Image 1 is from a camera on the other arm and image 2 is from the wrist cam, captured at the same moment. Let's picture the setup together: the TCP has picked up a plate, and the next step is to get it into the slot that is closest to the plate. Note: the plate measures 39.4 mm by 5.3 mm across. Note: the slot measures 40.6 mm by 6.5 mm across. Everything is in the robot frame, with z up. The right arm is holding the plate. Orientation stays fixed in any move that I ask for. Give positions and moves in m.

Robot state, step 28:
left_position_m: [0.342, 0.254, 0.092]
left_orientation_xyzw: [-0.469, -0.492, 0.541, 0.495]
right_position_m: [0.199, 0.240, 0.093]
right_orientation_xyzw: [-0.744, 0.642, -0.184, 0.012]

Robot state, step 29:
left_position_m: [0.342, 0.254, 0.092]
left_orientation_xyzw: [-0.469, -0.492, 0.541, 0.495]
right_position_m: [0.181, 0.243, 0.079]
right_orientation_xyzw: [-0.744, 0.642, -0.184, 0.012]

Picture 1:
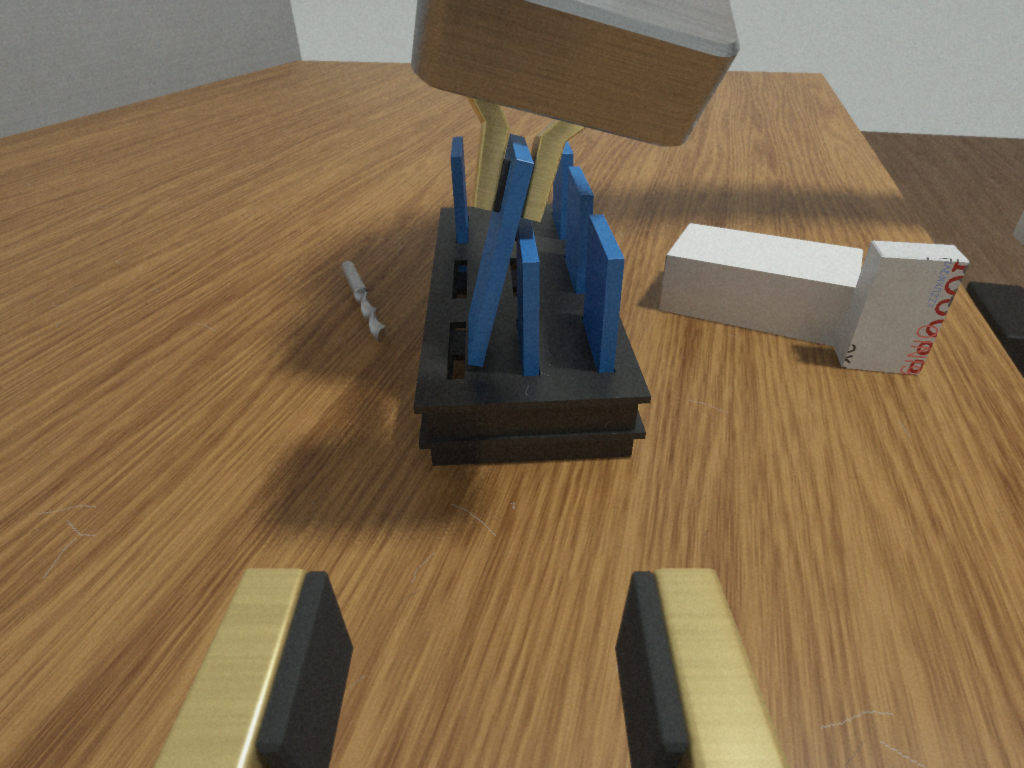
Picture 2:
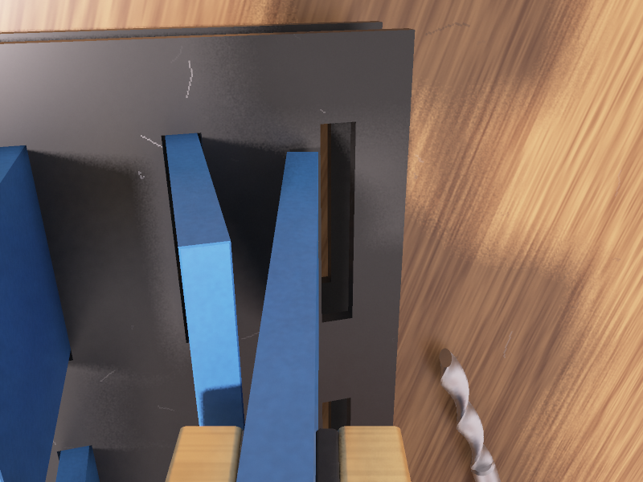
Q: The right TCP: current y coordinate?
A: 0.243

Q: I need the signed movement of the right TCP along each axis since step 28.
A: [-0.018, 0.003, -0.014]

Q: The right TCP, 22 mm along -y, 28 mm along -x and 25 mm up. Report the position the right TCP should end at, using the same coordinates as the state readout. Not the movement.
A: [0.153, 0.221, 0.104]
